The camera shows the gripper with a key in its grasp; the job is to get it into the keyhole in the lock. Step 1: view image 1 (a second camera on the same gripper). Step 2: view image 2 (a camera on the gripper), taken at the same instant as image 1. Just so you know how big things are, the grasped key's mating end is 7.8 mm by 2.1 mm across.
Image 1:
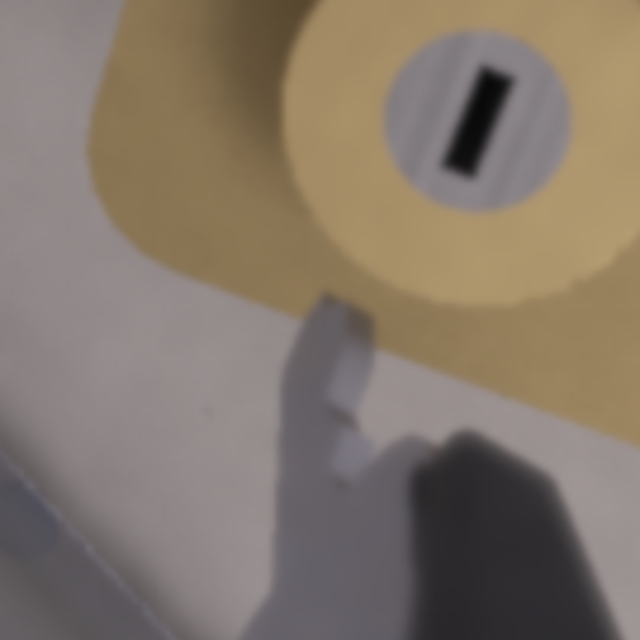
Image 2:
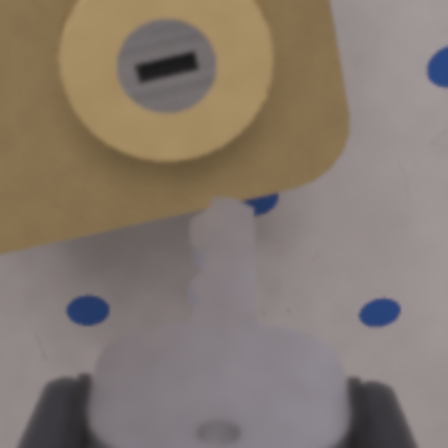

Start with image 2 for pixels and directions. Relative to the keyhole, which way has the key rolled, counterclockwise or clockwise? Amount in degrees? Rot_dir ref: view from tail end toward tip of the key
13° clockwise

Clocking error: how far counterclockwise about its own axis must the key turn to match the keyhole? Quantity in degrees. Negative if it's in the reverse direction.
13

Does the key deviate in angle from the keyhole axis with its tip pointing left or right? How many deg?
3° right

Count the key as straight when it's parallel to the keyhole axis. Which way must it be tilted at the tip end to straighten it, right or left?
left

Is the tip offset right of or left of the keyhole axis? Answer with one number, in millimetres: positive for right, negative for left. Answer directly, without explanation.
5.6

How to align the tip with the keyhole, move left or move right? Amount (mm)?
5.6 mm left

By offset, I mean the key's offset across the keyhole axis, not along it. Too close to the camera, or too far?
Too far.

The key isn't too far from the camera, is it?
Yes, it is.

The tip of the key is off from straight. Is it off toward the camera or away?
away

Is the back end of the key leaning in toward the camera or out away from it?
toward
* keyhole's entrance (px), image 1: [477, 123]
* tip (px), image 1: [328, 312]
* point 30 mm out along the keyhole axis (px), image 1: [442, 296]
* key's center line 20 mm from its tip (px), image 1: [326, 461]
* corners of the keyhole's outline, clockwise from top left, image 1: [480, 62], [517, 77], [474, 181], [438, 167]
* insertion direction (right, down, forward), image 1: [0.13, -0.57, 0.81]
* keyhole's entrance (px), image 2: [166, 67]
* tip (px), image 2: [221, 205]
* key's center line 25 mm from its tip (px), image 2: [220, 306]
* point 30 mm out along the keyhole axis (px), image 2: [172, 177]
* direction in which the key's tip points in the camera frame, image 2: [0.01, -0.57, 0.82]
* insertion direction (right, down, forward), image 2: [-0.05, -0.65, 0.76]
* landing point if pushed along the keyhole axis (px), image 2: [210, 100]
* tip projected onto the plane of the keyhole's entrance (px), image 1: [375, 149]
